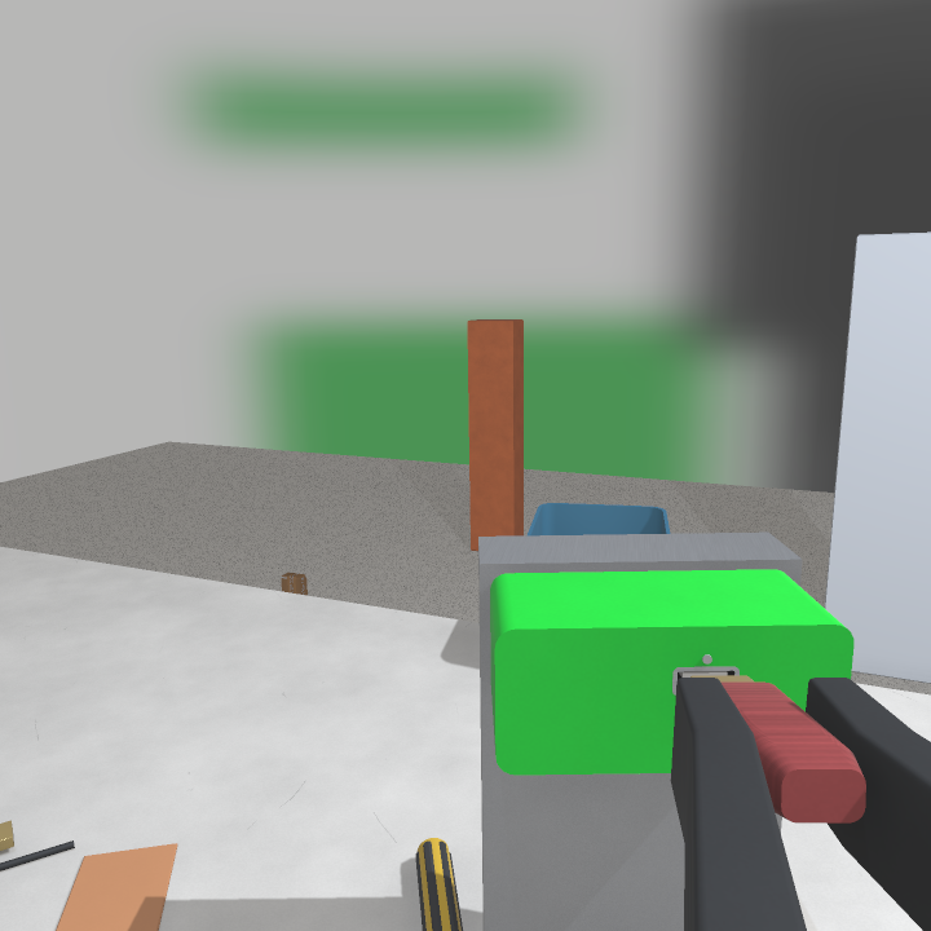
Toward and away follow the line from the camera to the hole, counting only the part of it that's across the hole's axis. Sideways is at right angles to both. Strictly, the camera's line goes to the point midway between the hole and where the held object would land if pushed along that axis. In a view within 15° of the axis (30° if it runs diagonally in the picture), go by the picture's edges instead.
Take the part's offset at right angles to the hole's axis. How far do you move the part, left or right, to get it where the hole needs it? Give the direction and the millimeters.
1.8 mm left
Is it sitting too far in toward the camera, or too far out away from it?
Too far in toward the camera
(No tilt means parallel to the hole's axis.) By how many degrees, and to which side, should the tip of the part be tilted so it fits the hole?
5° to the right
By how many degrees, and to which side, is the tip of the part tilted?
5° to the left
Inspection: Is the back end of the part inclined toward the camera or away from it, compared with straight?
The back end is inclined 8° toward the camera.
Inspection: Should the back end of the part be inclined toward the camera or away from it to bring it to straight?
The back end should be inclined 8° away from the camera.
